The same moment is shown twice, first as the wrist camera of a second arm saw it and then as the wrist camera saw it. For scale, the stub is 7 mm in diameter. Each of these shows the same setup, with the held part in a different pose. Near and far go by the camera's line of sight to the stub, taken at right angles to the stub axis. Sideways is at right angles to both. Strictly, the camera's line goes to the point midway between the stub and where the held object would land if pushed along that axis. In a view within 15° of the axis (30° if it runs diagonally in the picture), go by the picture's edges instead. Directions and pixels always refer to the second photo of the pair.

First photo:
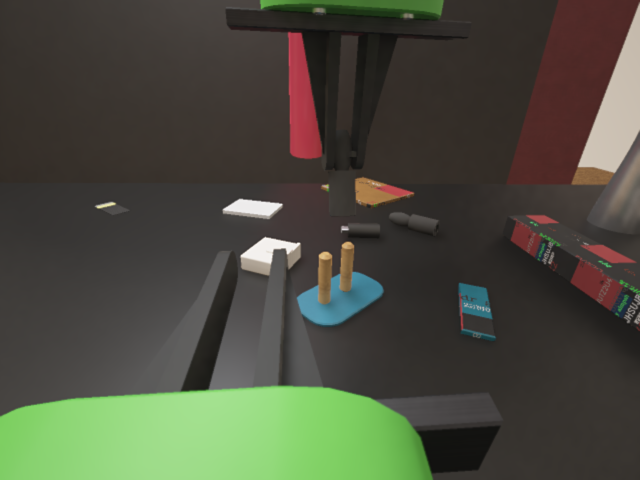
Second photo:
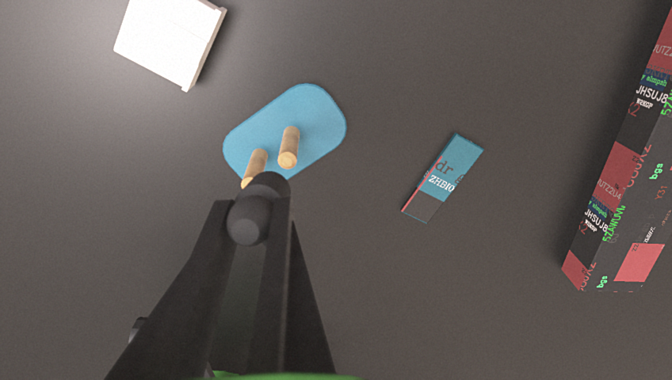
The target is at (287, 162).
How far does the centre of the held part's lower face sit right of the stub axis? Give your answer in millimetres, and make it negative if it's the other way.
-4.0
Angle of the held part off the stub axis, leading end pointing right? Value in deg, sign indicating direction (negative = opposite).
4.1

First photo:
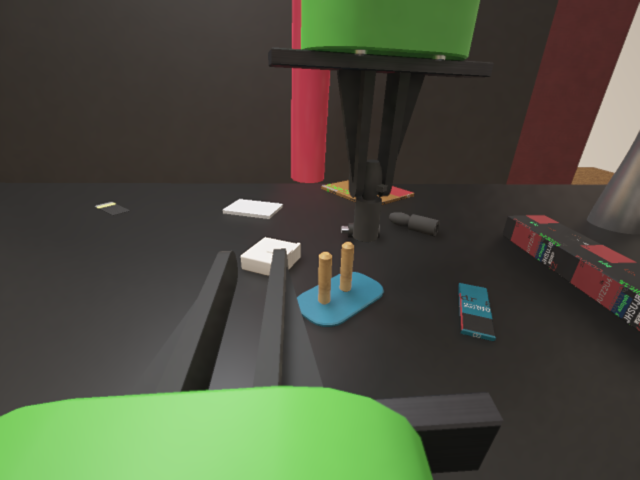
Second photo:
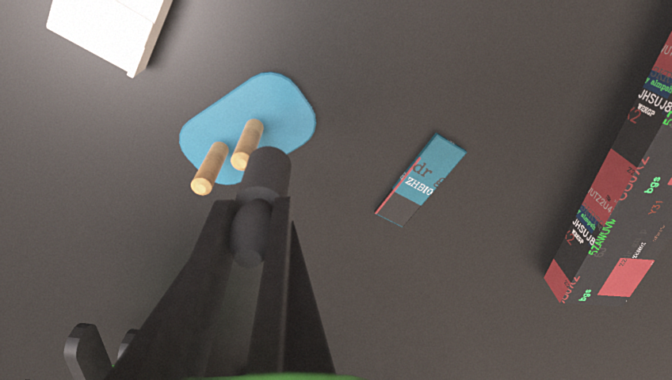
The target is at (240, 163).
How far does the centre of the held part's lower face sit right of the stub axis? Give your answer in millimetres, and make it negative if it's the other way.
9.0
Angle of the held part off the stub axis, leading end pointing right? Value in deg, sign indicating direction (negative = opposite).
-0.6

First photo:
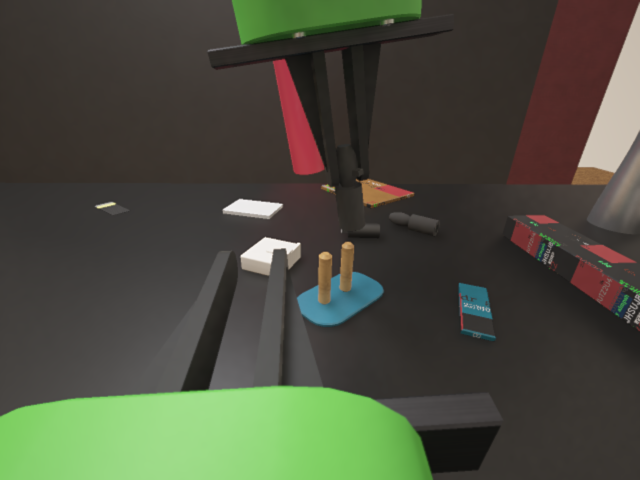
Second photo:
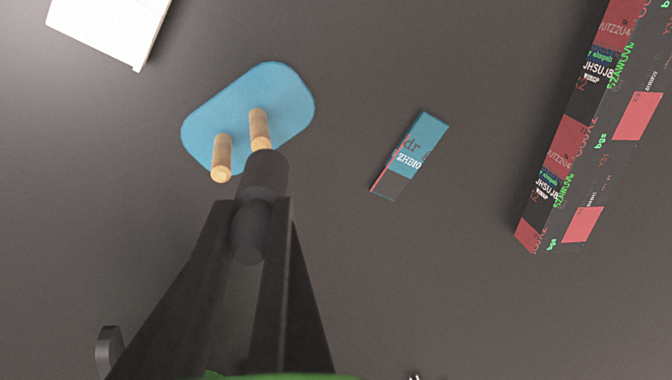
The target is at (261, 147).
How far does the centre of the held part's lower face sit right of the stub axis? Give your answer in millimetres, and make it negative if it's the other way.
1.2
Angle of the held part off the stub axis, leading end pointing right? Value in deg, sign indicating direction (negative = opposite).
9.5

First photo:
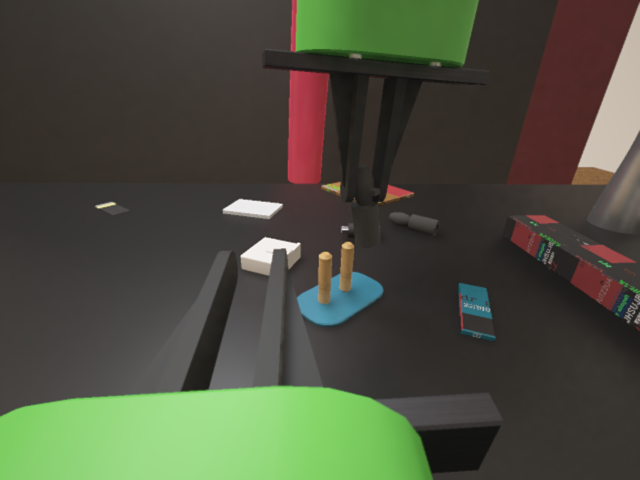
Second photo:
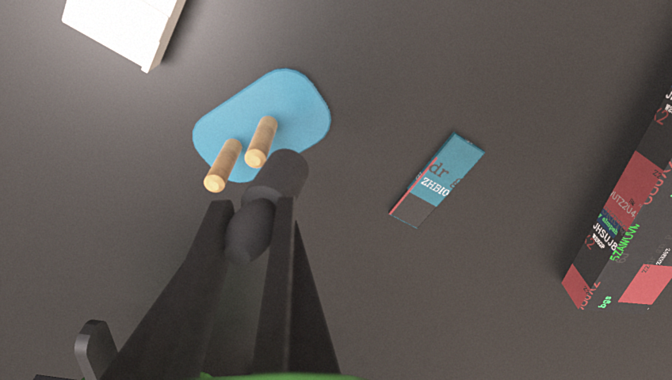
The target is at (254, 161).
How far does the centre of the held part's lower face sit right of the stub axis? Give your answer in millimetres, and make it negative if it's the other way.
11.0
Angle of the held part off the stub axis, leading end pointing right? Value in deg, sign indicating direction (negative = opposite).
9.3

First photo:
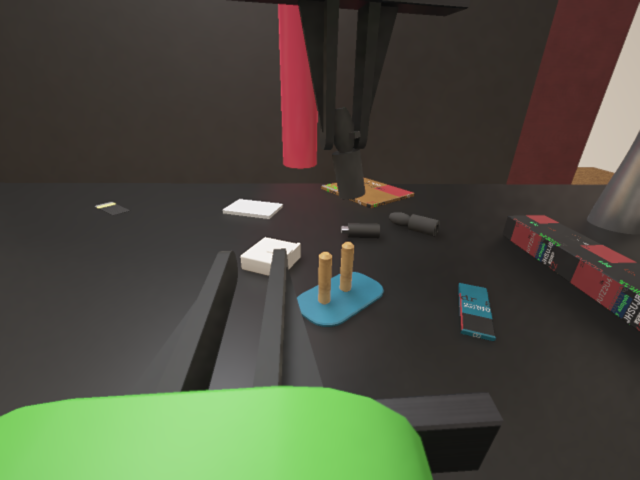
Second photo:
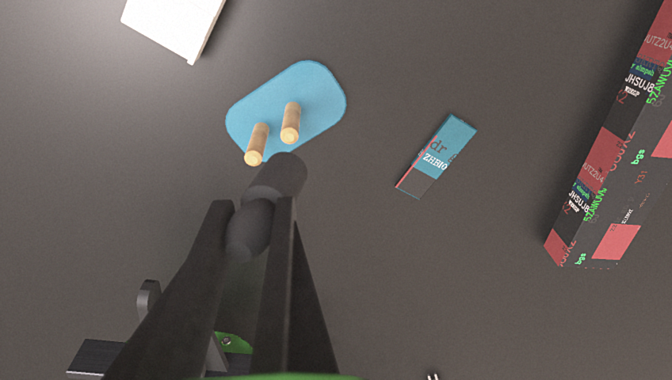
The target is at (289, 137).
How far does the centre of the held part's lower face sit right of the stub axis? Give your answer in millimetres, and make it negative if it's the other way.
0.7
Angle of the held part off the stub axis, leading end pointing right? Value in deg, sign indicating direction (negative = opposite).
11.8
